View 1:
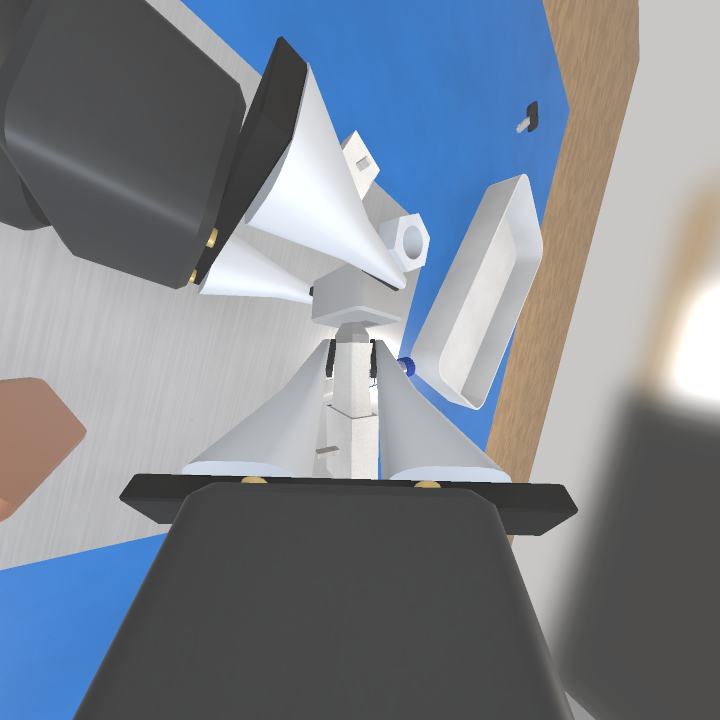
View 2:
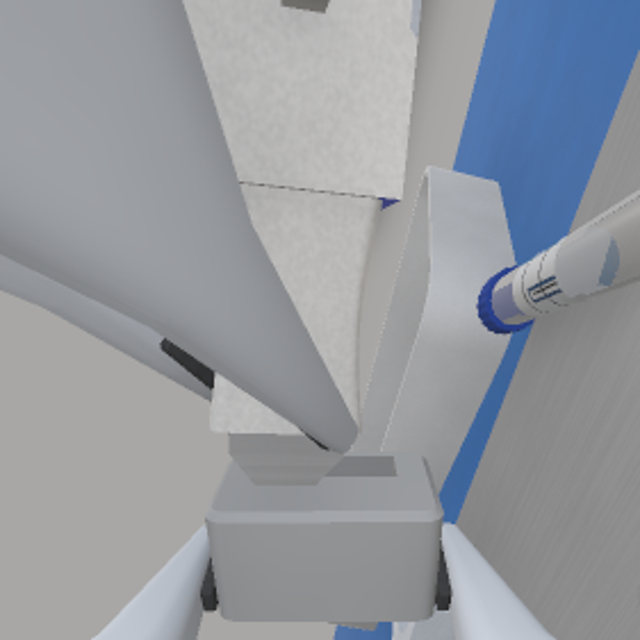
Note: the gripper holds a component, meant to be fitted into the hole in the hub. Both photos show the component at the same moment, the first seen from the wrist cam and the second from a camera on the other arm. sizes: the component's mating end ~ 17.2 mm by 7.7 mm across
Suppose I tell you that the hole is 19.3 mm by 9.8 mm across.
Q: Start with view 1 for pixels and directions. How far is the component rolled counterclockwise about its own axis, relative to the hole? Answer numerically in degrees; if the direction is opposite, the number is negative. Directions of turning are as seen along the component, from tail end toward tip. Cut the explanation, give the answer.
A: +12

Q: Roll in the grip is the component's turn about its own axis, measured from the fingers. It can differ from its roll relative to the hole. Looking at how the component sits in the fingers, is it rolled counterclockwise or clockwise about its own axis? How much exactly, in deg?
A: Clockwise, 30 degrees

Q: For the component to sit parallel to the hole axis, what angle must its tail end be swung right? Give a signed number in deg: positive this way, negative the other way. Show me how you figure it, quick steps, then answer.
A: Tip at x=351, y=322
50 mm back along its center line: x=350, y=434
If it were straight, that would be at x=345, y=439
The difference has a component of 4.6 px right
At about 2.29 px/mm, that's 4.6 / 2.29 = 2.0 mm
Its tail end leans asin(2.0 / 50) = 2° that way, so its tip points left
=> -2

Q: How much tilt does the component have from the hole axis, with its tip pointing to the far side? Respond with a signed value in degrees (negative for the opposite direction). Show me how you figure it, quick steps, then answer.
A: Tip at x=351, y=322
50 mm back along its center line: x=350, y=434
If it were straight, that would be at x=345, y=439
The difference has a component of 3.6 px to the far side
At about 0.53 px/mm, that's 3.6 / 0.53 = 6.8 mm
Its tail end leans asin(6.8 / 50) = 8° that way, so its tip points to the near side
=> -8

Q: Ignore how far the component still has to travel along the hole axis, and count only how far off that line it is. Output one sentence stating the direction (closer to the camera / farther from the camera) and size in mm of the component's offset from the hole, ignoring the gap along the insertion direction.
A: The component is 15.5 mm closer to the camera.

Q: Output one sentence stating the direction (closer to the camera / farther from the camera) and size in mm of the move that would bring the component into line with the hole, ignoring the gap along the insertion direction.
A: Move it 15.5 mm farther from the camera.

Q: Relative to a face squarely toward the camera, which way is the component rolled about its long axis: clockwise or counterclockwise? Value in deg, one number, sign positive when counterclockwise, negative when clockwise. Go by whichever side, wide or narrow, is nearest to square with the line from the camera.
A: -28
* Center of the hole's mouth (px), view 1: x=359, y=325
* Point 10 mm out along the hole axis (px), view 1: x=358, y=344
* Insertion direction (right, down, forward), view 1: [0.05, -1.00, 0.07]
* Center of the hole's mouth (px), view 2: x=342, y=466
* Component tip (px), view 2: x=284, y=481
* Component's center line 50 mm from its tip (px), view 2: x=294, y=84
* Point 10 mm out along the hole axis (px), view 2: x=341, y=411
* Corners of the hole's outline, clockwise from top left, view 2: x=291, y=456, x=393, y=455, x=397, y=476, x=287, y=477
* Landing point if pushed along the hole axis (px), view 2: x=285, y=496
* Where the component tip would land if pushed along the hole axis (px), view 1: x=351, y=316
